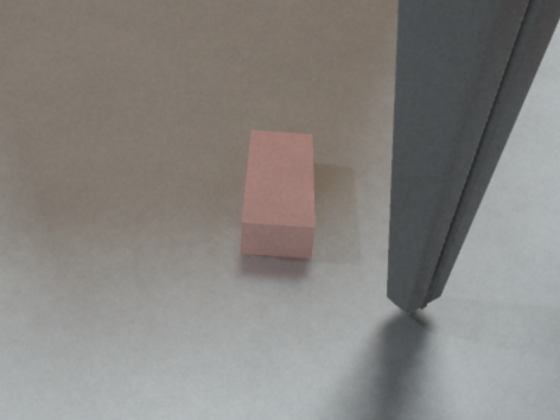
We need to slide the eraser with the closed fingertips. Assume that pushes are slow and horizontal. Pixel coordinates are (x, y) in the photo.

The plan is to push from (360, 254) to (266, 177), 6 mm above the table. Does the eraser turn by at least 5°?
Yes.
